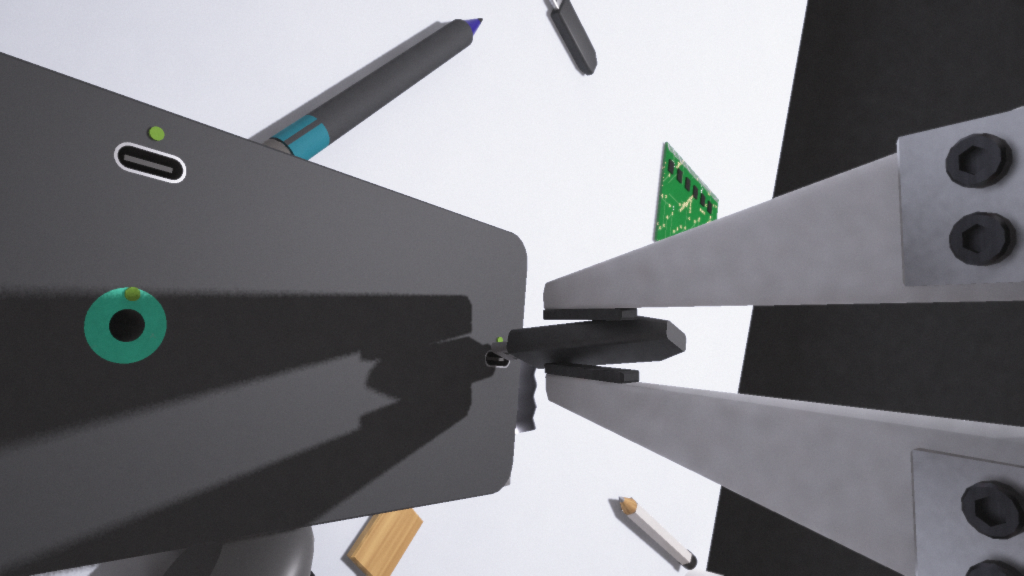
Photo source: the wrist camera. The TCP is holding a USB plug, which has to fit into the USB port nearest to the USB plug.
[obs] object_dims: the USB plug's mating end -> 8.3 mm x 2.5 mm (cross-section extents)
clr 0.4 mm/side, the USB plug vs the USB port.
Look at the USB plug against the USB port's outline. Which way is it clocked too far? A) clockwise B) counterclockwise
A
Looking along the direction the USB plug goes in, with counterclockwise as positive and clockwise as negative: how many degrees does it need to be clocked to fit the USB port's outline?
15°
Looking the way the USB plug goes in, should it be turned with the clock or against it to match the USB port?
Against it
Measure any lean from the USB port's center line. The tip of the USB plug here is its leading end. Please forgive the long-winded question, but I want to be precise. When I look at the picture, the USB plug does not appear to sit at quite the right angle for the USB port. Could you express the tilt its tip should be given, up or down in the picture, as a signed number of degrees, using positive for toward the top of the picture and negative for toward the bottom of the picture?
+7°
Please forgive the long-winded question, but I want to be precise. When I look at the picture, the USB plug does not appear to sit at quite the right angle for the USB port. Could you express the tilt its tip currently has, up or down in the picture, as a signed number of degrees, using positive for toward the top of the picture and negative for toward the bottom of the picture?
-7°
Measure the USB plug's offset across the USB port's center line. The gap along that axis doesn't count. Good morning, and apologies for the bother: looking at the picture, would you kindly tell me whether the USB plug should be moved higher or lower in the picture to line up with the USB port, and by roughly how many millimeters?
Lower, by 1.8 mm
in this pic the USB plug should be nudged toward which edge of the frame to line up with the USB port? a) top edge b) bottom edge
b
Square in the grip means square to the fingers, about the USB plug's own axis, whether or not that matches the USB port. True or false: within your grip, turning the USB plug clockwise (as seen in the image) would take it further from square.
True
